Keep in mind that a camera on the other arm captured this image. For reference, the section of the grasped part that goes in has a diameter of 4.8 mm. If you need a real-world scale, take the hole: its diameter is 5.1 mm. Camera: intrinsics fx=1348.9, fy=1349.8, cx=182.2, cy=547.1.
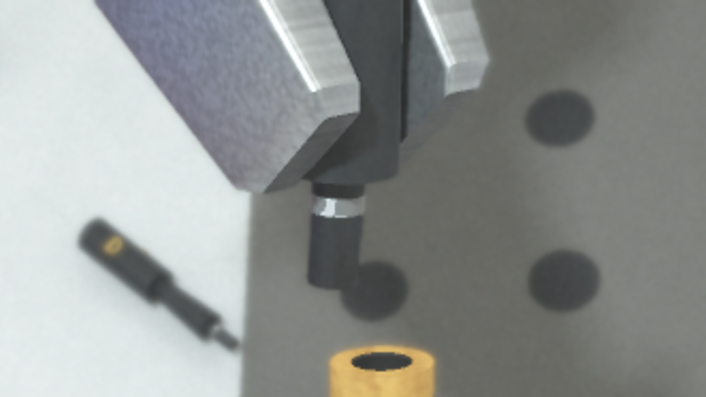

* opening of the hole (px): (381, 361)
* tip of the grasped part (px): (332, 282)
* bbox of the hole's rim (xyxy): [353, 352, 410, 370]
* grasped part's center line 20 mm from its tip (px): (347, 55)
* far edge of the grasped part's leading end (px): (332, 273)
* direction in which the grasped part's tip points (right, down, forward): [-0.01, 0.86, 0.50]
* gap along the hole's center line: 0.0059 m
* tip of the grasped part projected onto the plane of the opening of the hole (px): (332, 343)
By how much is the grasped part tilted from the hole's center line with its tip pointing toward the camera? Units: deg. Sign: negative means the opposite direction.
-4.5
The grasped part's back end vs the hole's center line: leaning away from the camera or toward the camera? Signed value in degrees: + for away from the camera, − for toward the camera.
-4.5
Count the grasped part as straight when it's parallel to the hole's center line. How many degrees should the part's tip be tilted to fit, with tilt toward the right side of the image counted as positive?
4.2°
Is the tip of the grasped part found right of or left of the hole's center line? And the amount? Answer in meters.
left, 0.0045 m
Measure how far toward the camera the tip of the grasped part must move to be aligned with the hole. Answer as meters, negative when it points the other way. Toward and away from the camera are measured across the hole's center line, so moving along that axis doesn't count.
0.0057
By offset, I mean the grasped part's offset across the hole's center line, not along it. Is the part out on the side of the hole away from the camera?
Yes
